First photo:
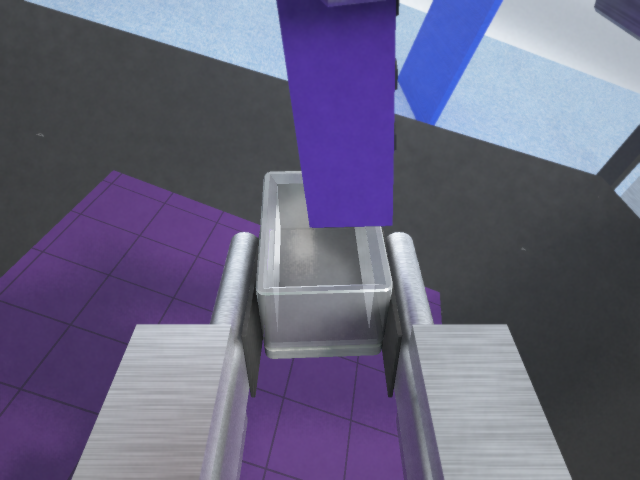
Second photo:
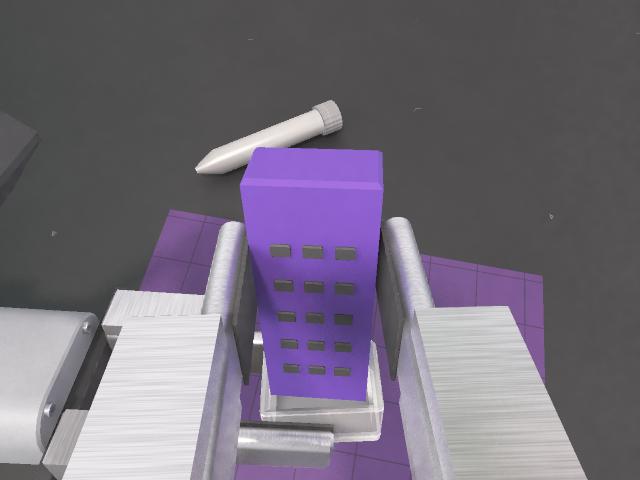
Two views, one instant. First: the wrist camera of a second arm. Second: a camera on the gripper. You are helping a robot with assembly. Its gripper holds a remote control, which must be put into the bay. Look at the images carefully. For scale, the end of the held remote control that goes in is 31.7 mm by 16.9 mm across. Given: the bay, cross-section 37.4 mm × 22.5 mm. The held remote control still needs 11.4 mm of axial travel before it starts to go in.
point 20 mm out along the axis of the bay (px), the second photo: (318, 346)
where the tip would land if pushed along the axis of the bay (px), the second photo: (321, 394)

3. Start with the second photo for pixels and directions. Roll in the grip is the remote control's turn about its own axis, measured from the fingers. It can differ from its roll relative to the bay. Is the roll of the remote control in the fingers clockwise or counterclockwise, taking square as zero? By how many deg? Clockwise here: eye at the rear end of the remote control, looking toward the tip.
clockwise, 6°

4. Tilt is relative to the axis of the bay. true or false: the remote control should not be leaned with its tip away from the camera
false

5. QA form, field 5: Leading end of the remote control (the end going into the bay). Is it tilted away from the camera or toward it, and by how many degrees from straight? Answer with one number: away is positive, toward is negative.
-6°

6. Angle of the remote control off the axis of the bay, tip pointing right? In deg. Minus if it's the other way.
-1

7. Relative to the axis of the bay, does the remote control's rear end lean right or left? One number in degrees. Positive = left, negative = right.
-1
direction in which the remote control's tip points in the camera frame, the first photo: [0.09, 0.72, 0.69]
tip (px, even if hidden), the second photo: (320, 378)
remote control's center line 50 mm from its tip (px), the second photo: (317, 273)
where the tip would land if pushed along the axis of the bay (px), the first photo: (350, 221)
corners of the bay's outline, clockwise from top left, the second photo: (272, 351), (367, 347), (373, 402), (269, 406)

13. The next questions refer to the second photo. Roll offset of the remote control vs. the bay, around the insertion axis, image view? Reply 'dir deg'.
cw 6

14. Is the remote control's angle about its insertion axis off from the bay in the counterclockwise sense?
No.

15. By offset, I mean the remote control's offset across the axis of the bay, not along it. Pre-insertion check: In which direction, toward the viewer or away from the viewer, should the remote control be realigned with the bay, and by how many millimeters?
Away from the viewer, 7 mm

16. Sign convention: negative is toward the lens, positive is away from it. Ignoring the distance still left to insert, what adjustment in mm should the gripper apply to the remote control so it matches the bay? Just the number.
7
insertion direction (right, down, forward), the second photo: [0.03, 0.71, 0.71]
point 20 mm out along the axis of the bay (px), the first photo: (320, 153)
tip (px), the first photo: (352, 184)
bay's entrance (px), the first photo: (320, 222)
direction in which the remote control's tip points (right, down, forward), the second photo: [0.01, 0.77, 0.64]
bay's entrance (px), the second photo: (320, 375)
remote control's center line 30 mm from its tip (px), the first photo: (344, 53)
